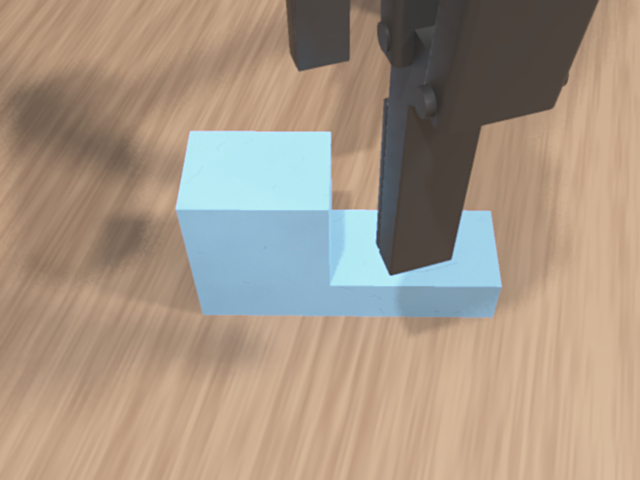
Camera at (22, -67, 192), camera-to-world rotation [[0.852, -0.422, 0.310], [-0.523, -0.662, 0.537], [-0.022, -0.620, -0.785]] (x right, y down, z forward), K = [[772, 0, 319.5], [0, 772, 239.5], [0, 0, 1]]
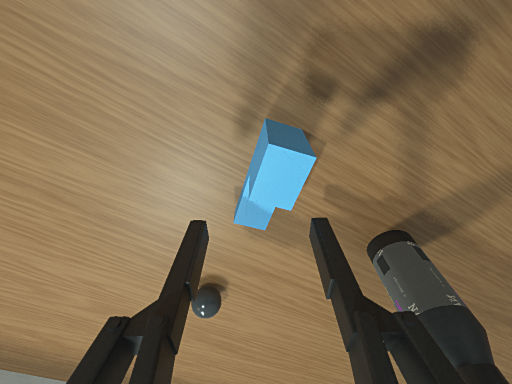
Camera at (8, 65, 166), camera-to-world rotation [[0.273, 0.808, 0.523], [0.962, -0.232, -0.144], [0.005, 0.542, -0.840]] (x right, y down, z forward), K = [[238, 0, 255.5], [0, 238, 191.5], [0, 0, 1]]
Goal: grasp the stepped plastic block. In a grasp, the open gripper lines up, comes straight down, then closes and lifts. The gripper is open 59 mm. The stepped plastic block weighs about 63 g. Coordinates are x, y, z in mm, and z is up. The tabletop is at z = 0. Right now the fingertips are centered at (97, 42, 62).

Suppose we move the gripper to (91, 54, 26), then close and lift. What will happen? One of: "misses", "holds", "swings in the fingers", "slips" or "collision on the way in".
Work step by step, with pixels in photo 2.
Open fingertips: (229, 183) and (316, 181)
Their height above the table: 26 mm
Way in: clear.
The fingers overlap it by 22 mm from their tips.
Width at the pads: 30 mm
Once gripped, the pads press on it about 10° from head-on.
Weight: about 63 g
Center of mass: (270, 174), 4 mm horizontally from the middle of where it's gripped
The pads can hold that.
Answer: holds
